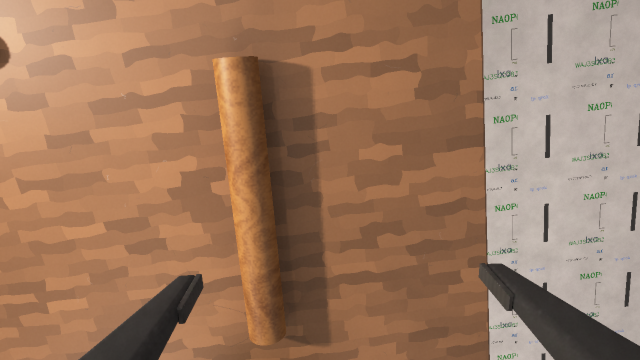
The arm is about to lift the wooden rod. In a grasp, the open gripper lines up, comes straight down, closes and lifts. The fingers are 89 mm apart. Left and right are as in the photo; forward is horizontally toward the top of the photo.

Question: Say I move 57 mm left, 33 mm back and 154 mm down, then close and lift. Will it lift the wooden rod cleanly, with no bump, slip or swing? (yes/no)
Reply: no

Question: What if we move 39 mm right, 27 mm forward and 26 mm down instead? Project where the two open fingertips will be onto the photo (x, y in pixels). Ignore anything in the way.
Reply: (321, 177) and (561, 168)

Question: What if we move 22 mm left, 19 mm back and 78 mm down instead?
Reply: (203, 237) and (372, 231)

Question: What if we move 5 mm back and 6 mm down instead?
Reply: (209, 285) and (469, 275)

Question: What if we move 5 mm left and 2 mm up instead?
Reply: (185, 284) and (466, 273)

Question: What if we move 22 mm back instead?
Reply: (208, 339) and (471, 329)
